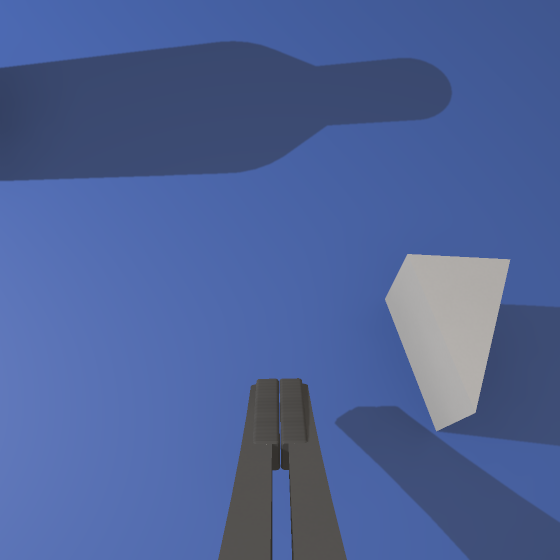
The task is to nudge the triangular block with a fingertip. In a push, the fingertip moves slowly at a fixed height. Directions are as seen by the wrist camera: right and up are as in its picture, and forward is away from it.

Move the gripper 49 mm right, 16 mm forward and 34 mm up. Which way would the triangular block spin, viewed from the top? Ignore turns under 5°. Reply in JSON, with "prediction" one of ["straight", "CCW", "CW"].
{"prediction": "CW"}
